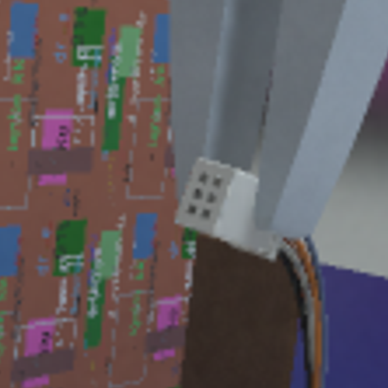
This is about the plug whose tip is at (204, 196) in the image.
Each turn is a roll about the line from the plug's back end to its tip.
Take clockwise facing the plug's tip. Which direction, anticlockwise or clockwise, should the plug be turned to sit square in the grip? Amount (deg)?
12° anticlockwise

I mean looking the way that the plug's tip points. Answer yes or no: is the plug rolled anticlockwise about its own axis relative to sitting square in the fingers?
Yes
